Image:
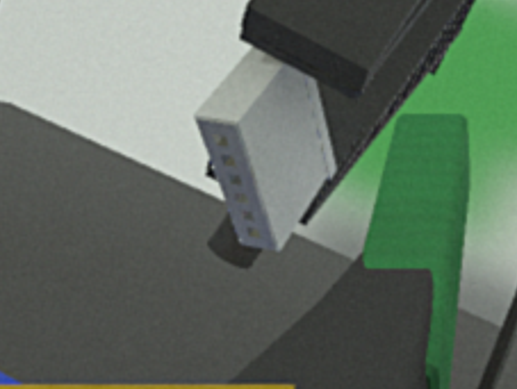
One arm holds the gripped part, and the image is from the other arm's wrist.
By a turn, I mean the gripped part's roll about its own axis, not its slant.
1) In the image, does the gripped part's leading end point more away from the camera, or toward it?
Toward
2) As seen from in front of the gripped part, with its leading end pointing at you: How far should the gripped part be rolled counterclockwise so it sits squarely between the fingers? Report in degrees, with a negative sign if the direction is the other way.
-26
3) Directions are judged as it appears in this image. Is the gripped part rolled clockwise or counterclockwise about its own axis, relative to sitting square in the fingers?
Counterclockwise
